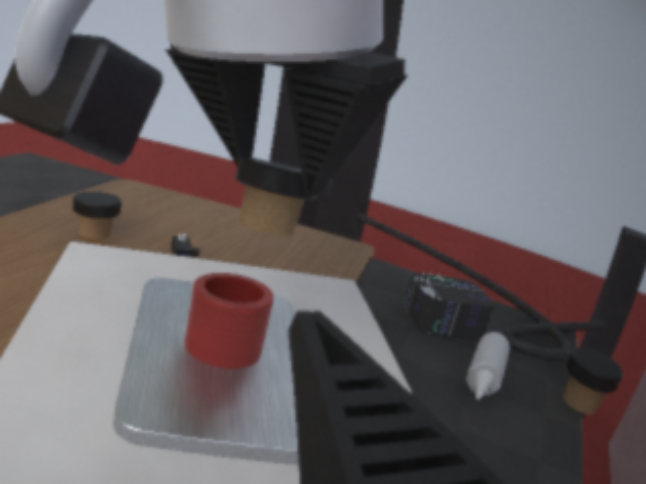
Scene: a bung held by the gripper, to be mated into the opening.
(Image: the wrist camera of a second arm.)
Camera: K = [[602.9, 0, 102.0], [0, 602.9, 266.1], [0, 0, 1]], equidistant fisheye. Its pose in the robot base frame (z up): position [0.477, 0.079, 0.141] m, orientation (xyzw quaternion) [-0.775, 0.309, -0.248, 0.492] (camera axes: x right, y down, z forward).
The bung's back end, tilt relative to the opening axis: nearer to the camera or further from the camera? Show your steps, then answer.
If it were straight, the bung would be seen about 73° from end-on
It's seen about 81° from end-on
Its back end leans 81 - 73 = 8° further from the camera, so its leading end points nearer to the camera
So: Further

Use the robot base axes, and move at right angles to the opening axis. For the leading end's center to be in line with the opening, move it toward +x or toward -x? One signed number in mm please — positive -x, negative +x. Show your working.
Move to the right ≈ -8.1 mm, along [0.45, -0.89, 0.00]
Move further from the camera ≈ -10.9 mm, along [0.89, 0.45, 0.00]
x: -8.1 × 0.45 + -10.9 × 0.89 = -13.3 mm
So: 13.3

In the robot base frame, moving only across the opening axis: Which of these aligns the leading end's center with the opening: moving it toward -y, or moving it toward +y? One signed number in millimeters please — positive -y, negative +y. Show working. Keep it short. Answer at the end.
Move to the right ≈ -8.1 mm, along [0.45, -0.89, 0.00]
Move further from the camera ≈ -10.9 mm, along [0.89, 0.45, 0.00]
y: -8.1 × -0.89 + -10.9 × 0.45 = 2.3 mm
So: -2.3

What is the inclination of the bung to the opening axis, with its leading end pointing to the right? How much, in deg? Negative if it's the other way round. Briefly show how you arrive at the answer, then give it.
Leading end at [266, 228]
20 mm back along its center line: [277, 178]
If it were straight, that would be at [274, 179]
The difference has a component of 3.2 px to the right
At about 2.58 px/mm, that's 3.2 / 2.58 = 1.2 mm
Its back end leans asin(1.2 / 20) = 3° that way, so its leading end points to the left
So: -3

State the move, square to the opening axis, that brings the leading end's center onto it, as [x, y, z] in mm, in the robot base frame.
[-13.4, 2.3, 0.0]

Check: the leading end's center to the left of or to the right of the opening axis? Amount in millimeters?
Right, 8.1 mm

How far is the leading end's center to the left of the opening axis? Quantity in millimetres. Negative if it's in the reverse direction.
-8.1

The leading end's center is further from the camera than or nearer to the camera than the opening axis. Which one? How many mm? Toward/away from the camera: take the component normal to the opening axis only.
Further, 10.9 mm

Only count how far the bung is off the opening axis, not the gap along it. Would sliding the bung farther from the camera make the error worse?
Yes

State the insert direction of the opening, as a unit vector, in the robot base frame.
[0.00, 0.00, -1.00]

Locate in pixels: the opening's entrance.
[234, 289]

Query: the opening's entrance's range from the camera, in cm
23.7 cm

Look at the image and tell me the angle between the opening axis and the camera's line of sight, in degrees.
66°

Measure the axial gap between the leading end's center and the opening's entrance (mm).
23.4 mm

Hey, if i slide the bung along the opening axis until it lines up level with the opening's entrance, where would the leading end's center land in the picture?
[255, 282]

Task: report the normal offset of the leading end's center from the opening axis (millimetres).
13.6 mm
